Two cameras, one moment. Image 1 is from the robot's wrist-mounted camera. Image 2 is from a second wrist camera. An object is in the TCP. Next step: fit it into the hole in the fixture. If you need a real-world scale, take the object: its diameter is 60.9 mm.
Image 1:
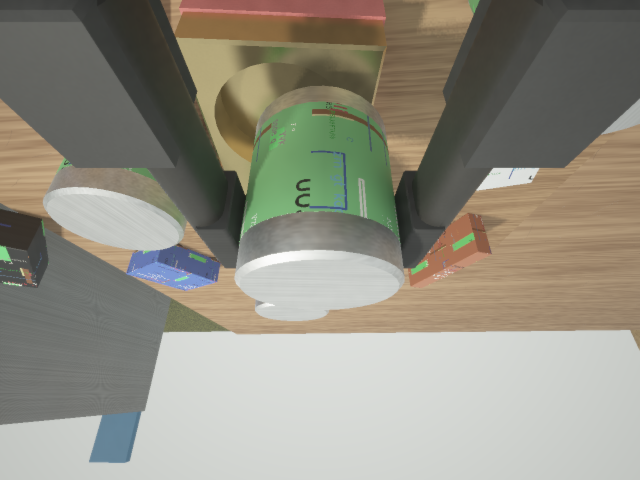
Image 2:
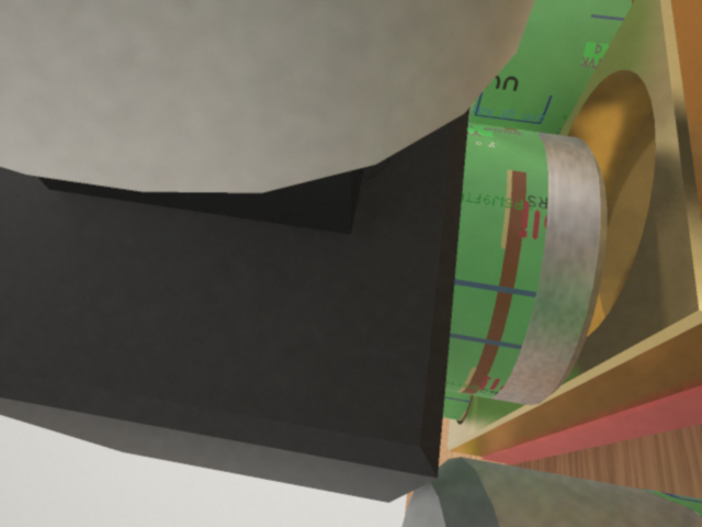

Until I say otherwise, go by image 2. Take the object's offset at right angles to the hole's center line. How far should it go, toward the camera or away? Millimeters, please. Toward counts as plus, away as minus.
-8.6 mm
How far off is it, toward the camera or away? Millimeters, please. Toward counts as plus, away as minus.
+8.6 mm
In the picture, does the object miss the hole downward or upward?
It misses downward in the picture.
